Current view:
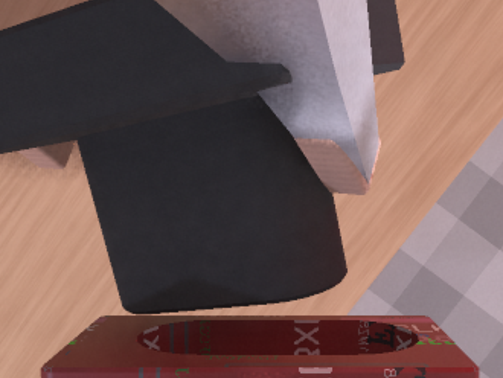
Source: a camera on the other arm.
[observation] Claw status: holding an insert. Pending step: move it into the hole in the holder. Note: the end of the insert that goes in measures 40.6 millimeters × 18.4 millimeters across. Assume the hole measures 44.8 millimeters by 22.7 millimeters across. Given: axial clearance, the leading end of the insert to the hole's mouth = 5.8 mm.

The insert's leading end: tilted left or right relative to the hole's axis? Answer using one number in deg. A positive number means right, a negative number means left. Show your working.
Leading end at (231, 292)
30 mm back along its center line: (189, 112)
If it were straight, that would be at (229, 108)
The difference has a component of 39.5 px left
At about 6.31 px/mm, that's 39.5 / 6.31 = 6.3 mm
Its rear end leans asin(6.3 / 30) = 12° that way, so its leading end points right
Answer: 12
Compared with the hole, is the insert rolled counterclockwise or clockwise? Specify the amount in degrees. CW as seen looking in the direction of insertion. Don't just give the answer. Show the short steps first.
Across its leading end, its midline runs from (138, 301) to (339, 282)
Matched to the hole, that would run from (120, 315) to (344, 269)
So it's rolled about 23° clockwise
Answer: 23° clockwise
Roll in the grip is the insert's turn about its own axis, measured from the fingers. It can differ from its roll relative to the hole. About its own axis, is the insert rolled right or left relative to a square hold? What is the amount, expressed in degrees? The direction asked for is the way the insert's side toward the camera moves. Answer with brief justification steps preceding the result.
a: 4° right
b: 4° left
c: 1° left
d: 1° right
Across its leading end, its midline runs from (138, 301) to (339, 282)
Square in the fingers, that would run from (142, 299) to (336, 285)
So it's rolled about 4° right
Answer: a
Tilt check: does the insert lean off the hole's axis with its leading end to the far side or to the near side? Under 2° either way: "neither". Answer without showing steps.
far side
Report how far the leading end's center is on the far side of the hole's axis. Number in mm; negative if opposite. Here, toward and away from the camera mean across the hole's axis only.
6.5
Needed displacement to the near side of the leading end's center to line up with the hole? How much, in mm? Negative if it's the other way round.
6.5
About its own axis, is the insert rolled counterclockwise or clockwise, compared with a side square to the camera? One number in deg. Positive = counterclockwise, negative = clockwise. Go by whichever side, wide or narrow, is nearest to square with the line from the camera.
-30
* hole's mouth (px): (277, 335)
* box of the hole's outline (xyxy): [136, 319, 418, 354]
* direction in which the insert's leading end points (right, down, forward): [0.21, 0.95, 0.23]
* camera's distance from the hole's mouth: 11.1 cm
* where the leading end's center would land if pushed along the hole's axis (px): (232, 326)
